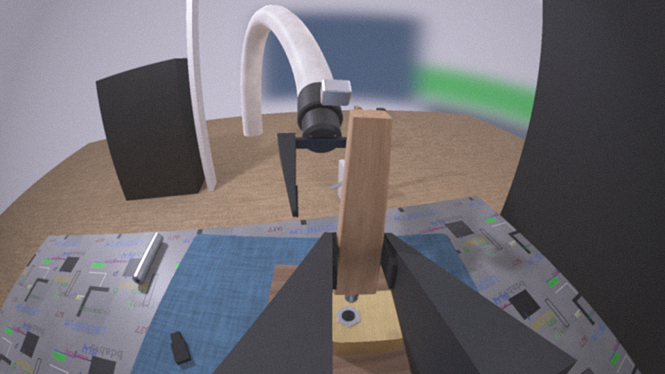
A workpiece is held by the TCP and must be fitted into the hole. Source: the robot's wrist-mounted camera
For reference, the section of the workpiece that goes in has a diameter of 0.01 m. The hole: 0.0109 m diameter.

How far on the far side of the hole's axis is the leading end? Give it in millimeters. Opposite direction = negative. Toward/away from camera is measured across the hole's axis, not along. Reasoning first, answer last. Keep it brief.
Leading end at (351, 297), hole at (348, 315)
Gap along the axis ≈ 24.7 mm
Pushed straight in, it lands at (348, 315)
Its miss has a component of 0.3 px away from the camera
Scale that way ≈ 1.07 px/mm
Offset = 0.3 / 1.07 = 0.3 mm
Answer: 0.3
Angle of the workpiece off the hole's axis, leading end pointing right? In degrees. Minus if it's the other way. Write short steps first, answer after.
Leading end at (351, 297)
50 mm back along its center line: (357, 246)
If it were straight, that would be at (357, 246)
The difference has a component of 0.1 px right
At about 1.79 px/mm, that's 0.1 / 1.79 = 0.1 mm
Its top leans asin(0.1 / 50) = 0° that way
Answer: 0
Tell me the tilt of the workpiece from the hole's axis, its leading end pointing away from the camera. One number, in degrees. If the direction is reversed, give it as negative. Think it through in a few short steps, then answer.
If it were straight, the workpiece would be seen about 35° from end-on
It's seen about 35° from end-on
Its top leans 35 - 35 = 0°
Answer: 0
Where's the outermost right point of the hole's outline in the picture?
(355, 316)
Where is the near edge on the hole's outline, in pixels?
(347, 321)
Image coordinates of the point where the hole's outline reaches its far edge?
(349, 310)
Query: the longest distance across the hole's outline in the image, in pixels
14 px
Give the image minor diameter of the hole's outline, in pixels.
12 px
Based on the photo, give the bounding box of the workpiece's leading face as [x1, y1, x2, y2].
[344, 292, 358, 303]
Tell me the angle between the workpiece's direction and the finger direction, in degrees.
74 degrees
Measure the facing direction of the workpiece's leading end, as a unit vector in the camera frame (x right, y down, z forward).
[-0.02, 0.87, 0.49]
